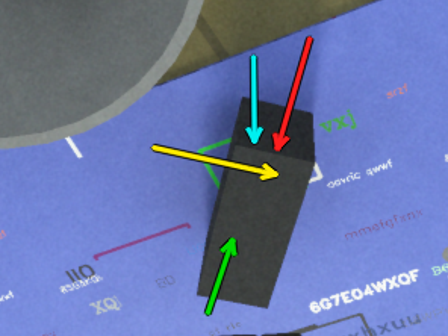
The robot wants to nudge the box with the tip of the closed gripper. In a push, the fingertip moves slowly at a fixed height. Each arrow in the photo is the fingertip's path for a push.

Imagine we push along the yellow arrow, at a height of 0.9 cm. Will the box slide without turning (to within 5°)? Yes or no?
No
